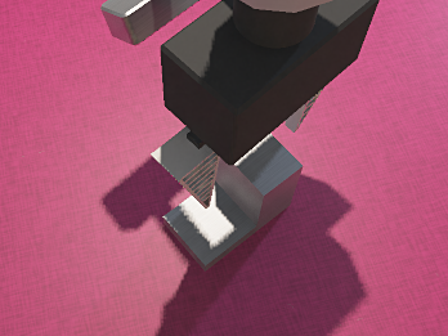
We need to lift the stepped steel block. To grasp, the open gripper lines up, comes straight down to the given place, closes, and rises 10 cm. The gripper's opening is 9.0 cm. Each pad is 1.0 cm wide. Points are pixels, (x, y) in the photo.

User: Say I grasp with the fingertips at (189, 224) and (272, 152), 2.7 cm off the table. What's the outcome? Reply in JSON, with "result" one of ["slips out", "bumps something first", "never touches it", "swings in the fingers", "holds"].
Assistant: {"result": "holds"}
